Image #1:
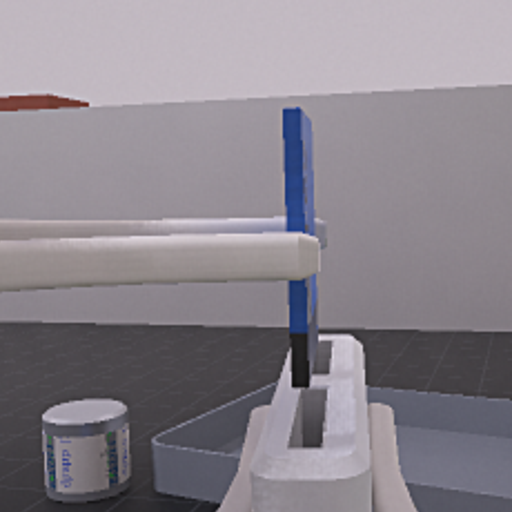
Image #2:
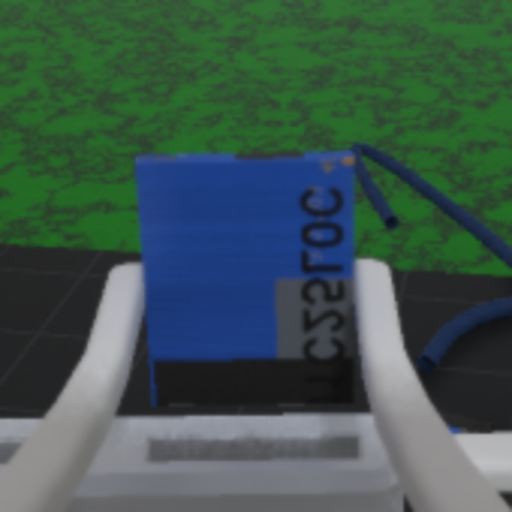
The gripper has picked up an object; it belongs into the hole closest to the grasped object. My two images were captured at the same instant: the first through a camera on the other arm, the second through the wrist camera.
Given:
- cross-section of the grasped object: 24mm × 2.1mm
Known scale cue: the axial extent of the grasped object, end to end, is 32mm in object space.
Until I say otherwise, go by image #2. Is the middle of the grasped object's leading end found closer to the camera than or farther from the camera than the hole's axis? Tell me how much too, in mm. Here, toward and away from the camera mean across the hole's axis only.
0.2 mm closer
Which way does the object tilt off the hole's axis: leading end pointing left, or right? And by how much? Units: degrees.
0 degrees
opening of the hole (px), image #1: x=309, y=412
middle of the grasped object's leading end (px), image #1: x=306, y=362
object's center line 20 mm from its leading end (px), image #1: x=301, y=210
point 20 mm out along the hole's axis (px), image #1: x=305, y=262
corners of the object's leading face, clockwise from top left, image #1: x=303, y=342, x=318, y=342, x=309, y=388, x=291, y=388
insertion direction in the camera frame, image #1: [0.03, 0.99, 0.12]
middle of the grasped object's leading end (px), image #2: x=253, y=400
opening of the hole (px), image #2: x=253, y=446
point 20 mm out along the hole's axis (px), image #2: x=247, y=303
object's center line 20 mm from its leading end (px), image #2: x=248, y=252
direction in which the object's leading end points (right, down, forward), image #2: [0.03, 0.95, 0.32]
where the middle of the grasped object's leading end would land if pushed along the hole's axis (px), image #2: x=255, y=447
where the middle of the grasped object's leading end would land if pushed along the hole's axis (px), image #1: x=308, y=413
